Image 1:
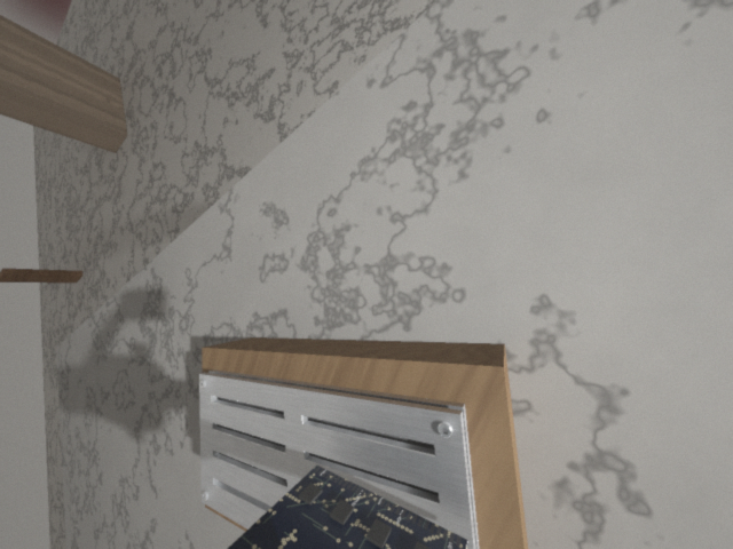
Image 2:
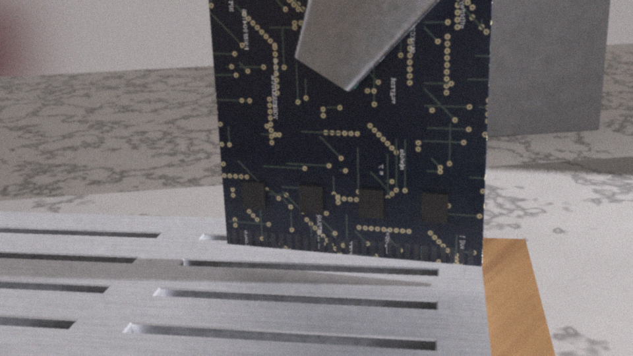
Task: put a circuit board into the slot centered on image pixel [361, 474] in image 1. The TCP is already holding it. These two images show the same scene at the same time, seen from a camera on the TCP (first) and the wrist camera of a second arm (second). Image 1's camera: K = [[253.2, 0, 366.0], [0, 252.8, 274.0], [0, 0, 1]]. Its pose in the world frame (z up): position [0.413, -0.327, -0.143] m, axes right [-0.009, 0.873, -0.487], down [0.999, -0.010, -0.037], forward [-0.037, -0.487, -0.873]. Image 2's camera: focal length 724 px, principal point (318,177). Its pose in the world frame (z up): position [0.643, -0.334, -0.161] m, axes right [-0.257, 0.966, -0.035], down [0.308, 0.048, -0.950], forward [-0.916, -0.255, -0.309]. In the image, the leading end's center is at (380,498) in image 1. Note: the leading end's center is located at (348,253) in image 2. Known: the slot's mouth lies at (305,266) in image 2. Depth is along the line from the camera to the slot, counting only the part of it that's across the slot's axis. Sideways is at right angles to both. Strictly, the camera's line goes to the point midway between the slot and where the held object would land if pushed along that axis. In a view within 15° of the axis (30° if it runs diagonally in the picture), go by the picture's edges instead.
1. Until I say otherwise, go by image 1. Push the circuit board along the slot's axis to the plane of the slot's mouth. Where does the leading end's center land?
(386,488)
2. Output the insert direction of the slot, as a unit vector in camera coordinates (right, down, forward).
[0.49, 0.04, 0.87]
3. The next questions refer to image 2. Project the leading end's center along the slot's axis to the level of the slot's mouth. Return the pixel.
(349,273)
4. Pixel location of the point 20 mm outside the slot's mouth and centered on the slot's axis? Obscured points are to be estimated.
(302,187)
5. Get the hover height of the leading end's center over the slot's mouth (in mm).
5.0
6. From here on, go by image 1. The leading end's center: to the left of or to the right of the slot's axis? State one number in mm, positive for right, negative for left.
10.3
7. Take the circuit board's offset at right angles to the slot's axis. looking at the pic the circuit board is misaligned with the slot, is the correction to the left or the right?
to the left
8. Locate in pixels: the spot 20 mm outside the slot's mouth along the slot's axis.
(332,512)
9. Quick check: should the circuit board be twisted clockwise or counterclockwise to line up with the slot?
counterclockwise
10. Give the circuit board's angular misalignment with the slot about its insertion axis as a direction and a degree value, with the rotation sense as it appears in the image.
clockwise 7 deg
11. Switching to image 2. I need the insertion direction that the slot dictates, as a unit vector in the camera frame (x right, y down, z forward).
[0.03, 0.95, 0.31]
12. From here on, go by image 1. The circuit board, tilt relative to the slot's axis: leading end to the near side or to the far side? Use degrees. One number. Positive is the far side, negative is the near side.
0
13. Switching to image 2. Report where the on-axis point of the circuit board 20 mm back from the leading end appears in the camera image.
(347,171)
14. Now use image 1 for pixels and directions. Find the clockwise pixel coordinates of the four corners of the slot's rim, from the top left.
(304,451), (438,493), (439,504), (304,459)
